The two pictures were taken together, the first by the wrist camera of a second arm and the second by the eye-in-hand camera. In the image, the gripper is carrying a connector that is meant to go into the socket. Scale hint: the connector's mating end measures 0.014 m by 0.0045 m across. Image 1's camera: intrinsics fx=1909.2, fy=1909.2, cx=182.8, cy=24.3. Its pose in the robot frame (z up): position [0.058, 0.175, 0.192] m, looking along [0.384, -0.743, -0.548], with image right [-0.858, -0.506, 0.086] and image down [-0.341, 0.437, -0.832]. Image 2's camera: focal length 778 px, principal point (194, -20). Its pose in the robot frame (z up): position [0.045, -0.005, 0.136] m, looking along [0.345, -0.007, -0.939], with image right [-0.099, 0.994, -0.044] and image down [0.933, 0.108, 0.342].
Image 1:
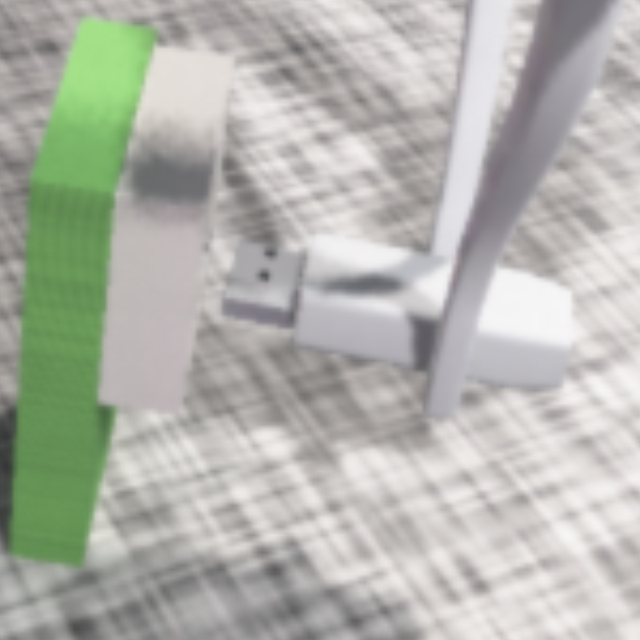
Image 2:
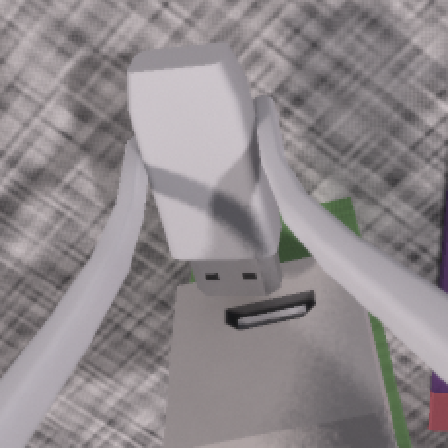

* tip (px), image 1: (231, 273)
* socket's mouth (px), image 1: (203, 272)
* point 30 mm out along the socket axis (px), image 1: (445, 309)
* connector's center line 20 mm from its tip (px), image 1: (388, 304)
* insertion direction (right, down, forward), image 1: [-0.99, -0.14, 0.06]
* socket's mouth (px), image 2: (269, 311)
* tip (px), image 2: (239, 287)
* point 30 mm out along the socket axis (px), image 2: (214, 154)
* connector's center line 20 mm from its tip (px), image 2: (211, 184)
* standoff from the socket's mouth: 0.3 cm
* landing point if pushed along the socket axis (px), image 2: (245, 303)
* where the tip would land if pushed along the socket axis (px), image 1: (205, 269)

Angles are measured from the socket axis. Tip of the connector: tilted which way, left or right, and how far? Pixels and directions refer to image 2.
4° to the left

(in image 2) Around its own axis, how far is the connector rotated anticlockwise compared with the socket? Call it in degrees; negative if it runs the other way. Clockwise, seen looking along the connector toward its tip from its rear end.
-12

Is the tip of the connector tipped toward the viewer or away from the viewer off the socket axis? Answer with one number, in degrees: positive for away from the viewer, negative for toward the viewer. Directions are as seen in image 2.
1

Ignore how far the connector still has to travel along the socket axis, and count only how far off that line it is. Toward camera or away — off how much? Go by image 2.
4 mm away from the camera.

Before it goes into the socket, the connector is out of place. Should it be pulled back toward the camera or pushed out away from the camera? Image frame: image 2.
Pulled back

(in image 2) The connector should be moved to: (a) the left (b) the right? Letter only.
b

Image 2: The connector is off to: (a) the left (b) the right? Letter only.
a
